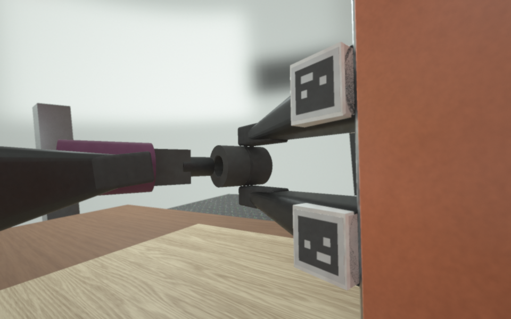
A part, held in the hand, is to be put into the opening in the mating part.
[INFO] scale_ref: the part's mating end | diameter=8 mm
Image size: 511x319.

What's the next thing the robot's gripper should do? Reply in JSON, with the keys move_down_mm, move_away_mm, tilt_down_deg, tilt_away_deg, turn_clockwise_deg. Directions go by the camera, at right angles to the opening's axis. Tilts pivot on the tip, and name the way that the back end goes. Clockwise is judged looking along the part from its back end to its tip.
{"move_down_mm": 0.0, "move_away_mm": 0.0, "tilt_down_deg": 0, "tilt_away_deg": 0, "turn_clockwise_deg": 0}
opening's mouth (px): (218, 166)
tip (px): (210, 166)
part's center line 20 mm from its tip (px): (161, 167)
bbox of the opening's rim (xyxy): [213, 155, 222, 176]
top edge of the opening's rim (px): (217, 155)
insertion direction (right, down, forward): [0.82, 0.00, 0.57]
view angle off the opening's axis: 64 degrees
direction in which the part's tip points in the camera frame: [0.82, 0.00, 0.57]

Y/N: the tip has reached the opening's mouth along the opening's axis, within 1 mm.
no
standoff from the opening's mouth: 3.5 mm
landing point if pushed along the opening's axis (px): (218, 166)
